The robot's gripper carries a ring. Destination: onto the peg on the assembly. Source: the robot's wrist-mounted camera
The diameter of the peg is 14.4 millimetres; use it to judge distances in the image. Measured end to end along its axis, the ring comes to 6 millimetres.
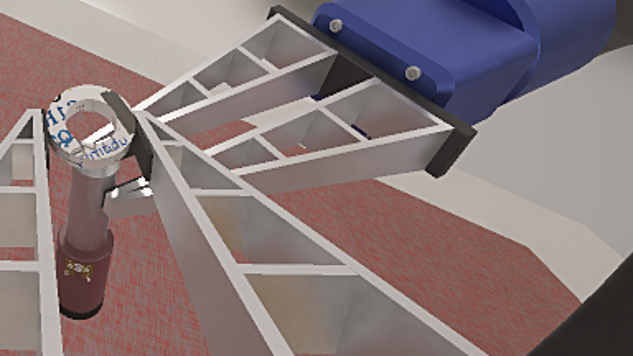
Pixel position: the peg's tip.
(96, 156)
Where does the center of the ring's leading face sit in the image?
(88, 132)
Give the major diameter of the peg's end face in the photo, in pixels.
36
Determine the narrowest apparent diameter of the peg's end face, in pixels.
25
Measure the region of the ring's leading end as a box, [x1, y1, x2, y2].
[46, 97, 131, 169]
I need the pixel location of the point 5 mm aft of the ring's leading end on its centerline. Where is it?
(90, 122)
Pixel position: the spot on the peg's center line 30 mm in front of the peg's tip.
(107, 78)
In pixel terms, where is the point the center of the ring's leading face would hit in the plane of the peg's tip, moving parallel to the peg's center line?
(86, 152)
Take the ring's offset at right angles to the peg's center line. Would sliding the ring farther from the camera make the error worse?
Yes
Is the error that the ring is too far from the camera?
Yes
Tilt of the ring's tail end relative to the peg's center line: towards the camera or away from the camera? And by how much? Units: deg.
14° towards
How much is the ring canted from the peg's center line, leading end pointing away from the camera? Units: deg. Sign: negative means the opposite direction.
14
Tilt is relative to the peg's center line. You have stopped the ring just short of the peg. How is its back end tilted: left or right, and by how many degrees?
Right, 3°
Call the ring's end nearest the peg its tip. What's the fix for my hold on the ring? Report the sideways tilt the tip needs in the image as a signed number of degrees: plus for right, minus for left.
3°
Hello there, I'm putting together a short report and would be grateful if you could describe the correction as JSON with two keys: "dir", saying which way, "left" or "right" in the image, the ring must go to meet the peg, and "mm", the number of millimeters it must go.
{"dir": "right", "mm": 3.2}
